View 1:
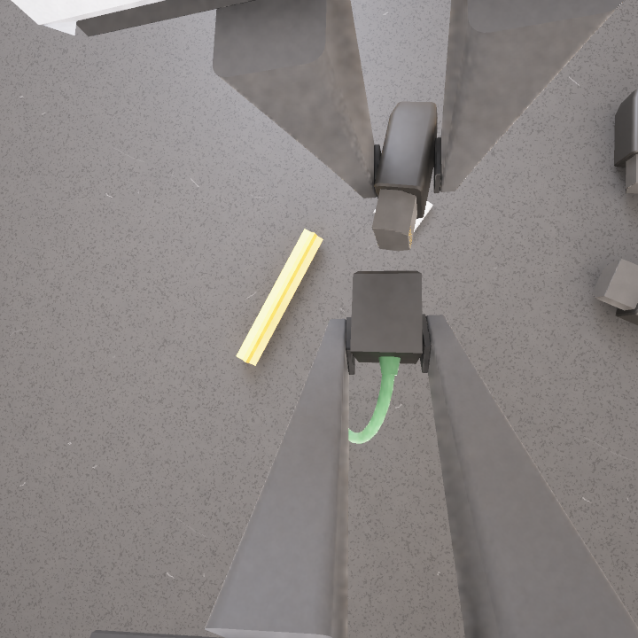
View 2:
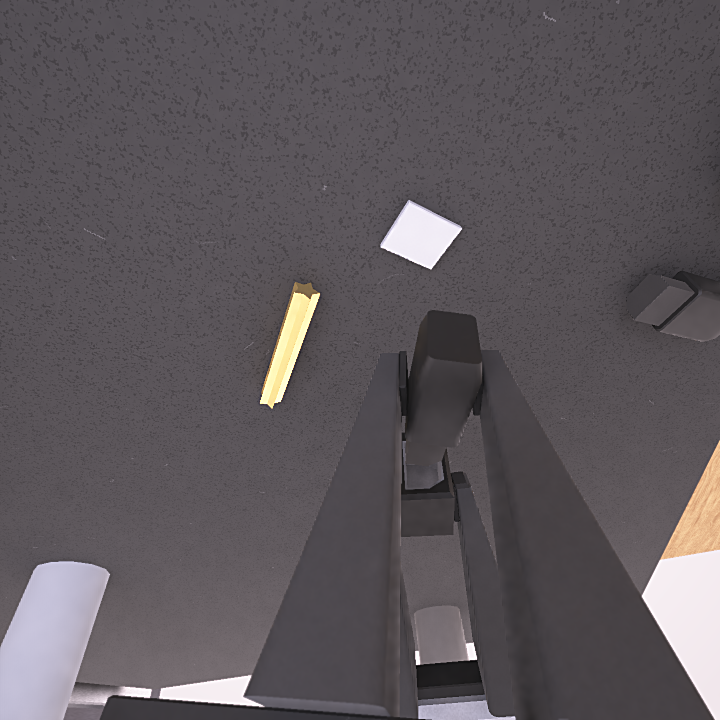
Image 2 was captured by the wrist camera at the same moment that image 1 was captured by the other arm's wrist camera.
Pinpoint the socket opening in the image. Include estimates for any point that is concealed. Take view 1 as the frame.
(390, 283)
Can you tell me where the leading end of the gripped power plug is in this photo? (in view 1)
(392, 241)
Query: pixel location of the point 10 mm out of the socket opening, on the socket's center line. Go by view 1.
(390, 258)
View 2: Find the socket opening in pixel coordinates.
(422, 463)
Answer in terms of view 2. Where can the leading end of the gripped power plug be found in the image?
(423, 441)
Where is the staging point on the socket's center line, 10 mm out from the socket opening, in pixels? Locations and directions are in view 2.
(421, 446)
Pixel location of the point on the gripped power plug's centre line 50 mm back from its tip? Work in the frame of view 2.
(452, 336)
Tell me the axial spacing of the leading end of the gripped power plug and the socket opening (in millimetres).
15.9 mm
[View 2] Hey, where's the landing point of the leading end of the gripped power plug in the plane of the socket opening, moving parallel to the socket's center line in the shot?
(424, 467)
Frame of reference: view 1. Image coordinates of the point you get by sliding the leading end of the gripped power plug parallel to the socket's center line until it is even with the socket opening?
(391, 281)
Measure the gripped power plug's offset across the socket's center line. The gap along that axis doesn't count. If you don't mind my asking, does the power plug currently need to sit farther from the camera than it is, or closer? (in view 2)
farther
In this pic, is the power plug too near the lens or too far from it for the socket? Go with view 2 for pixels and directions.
Too near
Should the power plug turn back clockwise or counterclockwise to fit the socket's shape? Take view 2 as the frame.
counterclockwise
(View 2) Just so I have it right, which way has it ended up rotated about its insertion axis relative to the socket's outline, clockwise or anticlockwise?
Clockwise
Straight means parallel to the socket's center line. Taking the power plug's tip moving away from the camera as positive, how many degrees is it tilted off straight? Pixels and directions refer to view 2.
3°
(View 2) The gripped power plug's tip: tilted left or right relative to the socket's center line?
Left
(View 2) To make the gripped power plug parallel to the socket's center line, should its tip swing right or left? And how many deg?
Right, 11°
